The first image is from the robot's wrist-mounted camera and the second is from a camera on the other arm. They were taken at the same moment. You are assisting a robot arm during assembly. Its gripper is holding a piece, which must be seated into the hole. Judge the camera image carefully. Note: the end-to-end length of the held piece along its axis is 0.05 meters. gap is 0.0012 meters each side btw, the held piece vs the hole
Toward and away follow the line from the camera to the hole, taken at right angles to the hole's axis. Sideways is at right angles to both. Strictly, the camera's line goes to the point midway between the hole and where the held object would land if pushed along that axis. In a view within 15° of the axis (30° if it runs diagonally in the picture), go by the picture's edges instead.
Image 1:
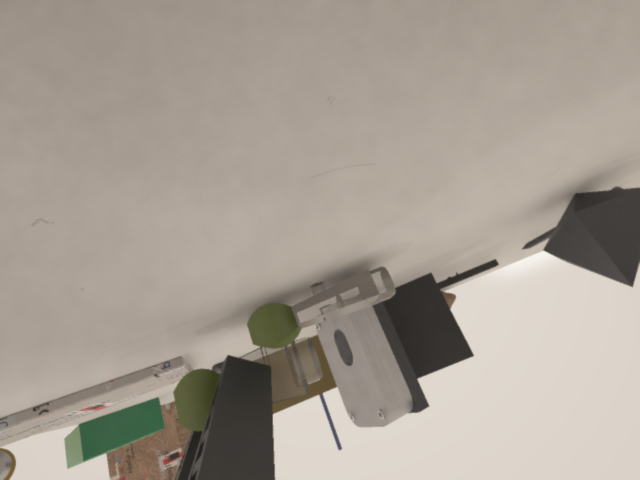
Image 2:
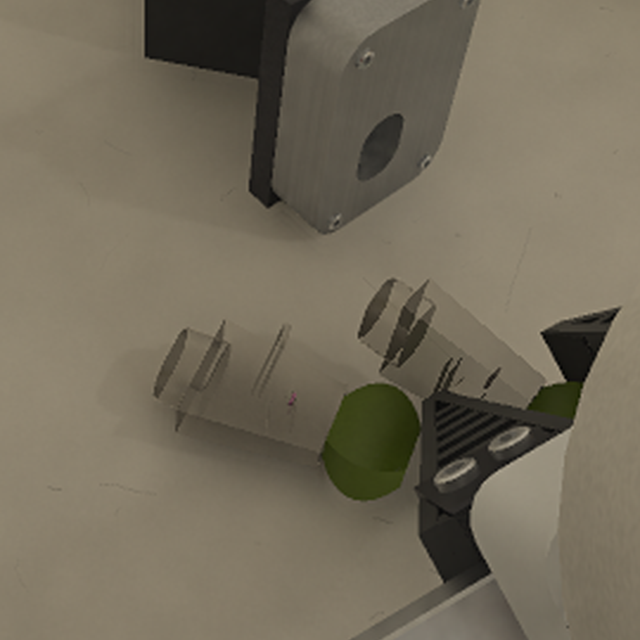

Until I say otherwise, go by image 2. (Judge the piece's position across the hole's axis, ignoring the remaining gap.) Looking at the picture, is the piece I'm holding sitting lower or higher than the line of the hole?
lower

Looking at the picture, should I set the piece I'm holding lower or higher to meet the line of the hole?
higher

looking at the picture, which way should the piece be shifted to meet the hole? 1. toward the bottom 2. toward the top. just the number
2

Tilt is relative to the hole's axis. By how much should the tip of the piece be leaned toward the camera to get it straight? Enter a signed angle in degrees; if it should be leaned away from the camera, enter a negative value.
-7°

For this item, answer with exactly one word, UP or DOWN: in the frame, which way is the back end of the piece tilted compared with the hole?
UP

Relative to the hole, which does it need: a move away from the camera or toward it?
away

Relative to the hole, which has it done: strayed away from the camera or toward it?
toward
